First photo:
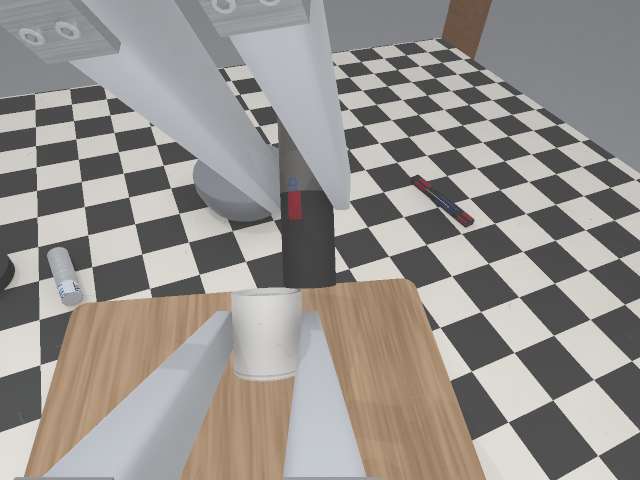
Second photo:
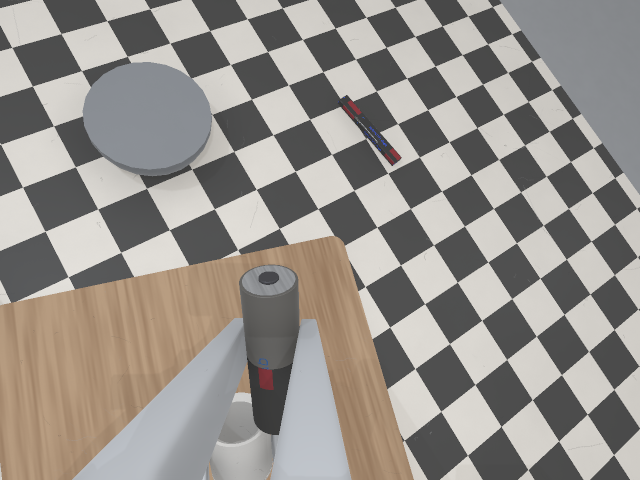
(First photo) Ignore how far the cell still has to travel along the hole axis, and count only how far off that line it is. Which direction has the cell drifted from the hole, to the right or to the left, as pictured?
It has drifted to the right.

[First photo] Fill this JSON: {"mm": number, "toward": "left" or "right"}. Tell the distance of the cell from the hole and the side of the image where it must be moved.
{"mm": 17.4, "toward": "left"}

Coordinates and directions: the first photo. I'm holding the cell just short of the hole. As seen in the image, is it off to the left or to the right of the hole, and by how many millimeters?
To the right, 17.4 mm

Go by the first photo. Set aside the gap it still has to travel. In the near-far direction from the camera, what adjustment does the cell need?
Move it farther from the camera.
